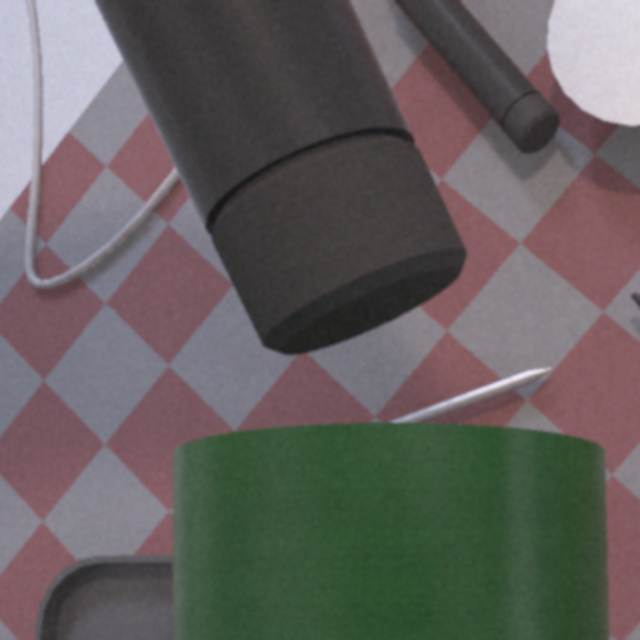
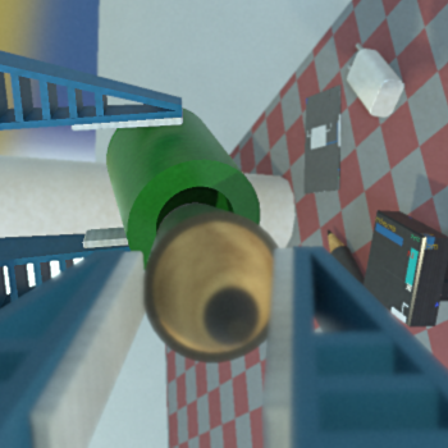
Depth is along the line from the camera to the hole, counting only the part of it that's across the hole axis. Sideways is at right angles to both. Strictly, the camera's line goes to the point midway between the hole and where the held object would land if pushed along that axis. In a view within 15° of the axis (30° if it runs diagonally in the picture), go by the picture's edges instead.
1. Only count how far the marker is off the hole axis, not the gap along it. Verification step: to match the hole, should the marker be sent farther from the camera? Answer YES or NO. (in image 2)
YES
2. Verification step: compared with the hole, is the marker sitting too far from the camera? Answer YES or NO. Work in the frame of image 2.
NO
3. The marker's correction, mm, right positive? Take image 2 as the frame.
2.1 mm
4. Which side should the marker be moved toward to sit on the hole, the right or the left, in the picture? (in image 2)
right
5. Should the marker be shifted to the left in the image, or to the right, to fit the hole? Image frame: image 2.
It should be shifted to the right.
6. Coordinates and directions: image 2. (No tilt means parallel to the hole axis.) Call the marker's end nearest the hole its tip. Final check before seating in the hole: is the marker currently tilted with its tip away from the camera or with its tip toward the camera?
It is tilted with its tip 25° away from the camera.
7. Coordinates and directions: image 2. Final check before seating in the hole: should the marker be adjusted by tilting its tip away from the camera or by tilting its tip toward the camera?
It should be adjusted by tilting its tip 25° toward the camera.
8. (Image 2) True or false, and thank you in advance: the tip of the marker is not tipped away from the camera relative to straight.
False
